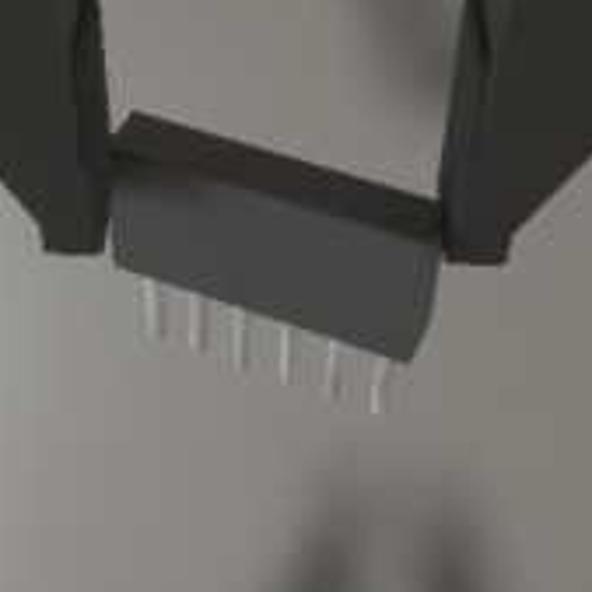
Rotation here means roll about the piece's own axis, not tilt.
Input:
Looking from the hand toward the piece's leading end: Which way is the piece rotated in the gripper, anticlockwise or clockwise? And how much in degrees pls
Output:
22° clockwise

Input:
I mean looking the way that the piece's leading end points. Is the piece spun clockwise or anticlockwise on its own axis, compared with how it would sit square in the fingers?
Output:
clockwise

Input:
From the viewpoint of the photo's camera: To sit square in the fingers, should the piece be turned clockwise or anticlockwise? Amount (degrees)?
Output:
22° anticlockwise

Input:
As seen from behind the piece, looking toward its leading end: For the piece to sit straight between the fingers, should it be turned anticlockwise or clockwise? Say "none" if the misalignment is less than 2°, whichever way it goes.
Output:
anticlockwise
